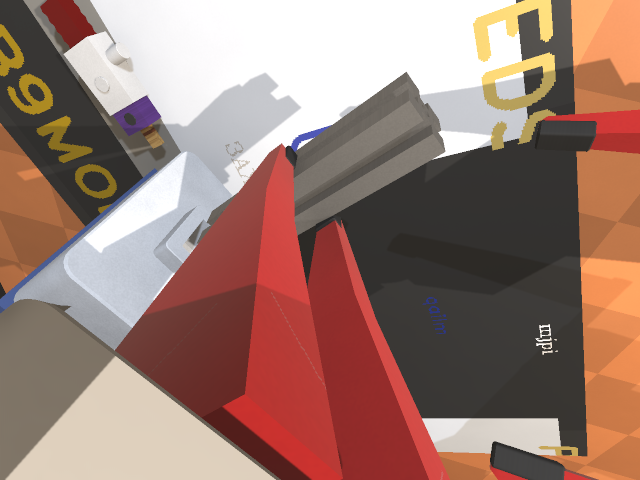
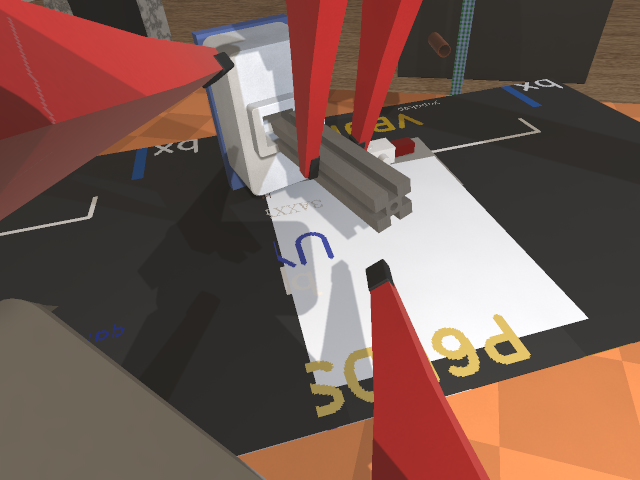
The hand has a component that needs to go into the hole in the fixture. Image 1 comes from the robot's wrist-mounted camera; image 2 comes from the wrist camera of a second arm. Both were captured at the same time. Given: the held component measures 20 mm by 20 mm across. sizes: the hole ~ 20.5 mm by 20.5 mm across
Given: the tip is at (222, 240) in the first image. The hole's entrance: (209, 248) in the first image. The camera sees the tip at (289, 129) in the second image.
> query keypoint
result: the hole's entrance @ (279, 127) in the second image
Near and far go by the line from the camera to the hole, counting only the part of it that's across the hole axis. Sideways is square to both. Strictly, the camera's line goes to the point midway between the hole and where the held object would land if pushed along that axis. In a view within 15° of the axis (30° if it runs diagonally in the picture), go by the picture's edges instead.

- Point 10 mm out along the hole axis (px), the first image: (223, 239)
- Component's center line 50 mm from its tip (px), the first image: (308, 185)
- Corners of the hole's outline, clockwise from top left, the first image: (203, 219), (233, 250), (215, 278), (182, 245)
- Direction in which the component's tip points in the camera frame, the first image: [-0.76, 0.40, 0.52]
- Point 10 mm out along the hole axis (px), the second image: (286, 133)
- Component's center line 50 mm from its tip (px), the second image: (335, 163)
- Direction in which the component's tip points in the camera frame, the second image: [-0.53, -0.52, 0.67]
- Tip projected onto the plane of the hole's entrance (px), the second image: (280, 122)
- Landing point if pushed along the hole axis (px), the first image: (204, 250)
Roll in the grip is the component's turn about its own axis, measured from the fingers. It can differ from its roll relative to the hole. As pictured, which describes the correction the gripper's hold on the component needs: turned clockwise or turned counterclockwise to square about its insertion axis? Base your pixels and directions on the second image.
It needs to be turned clockwise.
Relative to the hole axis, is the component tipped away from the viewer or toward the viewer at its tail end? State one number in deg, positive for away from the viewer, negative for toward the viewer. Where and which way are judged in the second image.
1
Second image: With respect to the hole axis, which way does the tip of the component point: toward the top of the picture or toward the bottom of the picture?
Down
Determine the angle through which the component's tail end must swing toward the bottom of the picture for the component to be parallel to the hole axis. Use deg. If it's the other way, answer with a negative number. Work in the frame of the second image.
2
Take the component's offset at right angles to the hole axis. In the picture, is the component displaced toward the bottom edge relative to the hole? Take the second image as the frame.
No
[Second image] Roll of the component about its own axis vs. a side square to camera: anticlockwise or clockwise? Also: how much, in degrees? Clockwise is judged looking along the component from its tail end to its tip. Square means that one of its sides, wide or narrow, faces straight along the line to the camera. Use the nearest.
Clockwise, 33°
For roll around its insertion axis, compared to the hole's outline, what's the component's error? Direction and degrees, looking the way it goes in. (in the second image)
Counterclockwise 9°
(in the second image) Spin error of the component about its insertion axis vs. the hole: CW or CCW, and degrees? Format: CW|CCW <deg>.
CCW 9
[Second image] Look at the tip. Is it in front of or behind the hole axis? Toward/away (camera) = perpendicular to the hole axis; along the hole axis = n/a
In front
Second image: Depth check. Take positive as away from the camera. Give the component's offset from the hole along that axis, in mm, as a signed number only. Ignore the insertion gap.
-1.8
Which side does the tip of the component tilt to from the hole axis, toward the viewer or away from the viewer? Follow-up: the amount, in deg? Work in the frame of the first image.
Away, 1°
